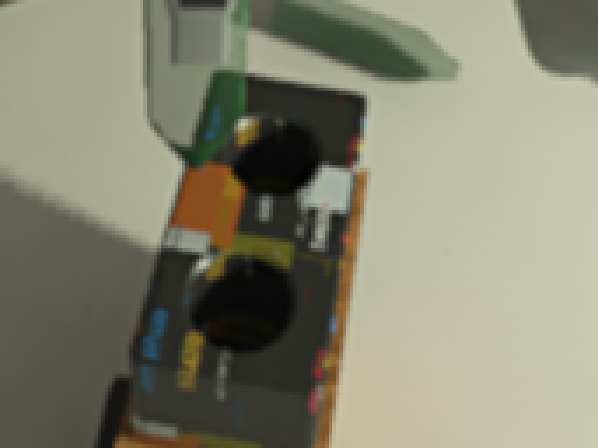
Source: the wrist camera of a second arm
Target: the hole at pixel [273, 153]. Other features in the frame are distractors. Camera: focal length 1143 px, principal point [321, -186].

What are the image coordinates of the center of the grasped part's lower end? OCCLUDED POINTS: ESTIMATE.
[194, 159]

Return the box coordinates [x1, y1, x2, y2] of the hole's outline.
[226, 115, 319, 194]

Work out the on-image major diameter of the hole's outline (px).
93

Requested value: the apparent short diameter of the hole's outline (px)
78

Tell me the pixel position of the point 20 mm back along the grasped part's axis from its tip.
[195, 114]

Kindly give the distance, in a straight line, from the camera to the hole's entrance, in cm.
34.5 cm

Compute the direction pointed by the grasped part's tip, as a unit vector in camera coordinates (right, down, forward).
[-0.07, 0.80, 0.60]

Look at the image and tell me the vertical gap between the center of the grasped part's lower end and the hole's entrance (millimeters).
2.6

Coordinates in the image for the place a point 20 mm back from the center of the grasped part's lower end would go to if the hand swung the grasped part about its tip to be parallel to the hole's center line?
[195, 114]

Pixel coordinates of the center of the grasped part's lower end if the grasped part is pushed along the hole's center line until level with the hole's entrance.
[194, 165]

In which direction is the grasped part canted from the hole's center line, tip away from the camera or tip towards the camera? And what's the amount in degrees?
0 deg

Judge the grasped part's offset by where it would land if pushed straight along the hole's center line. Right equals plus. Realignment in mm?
22.2 mm

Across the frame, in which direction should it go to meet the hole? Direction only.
right

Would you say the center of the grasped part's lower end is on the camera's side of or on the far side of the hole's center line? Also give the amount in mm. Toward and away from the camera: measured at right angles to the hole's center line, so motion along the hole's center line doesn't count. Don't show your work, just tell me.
4.6 mm to the camera's side

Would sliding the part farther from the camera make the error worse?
No
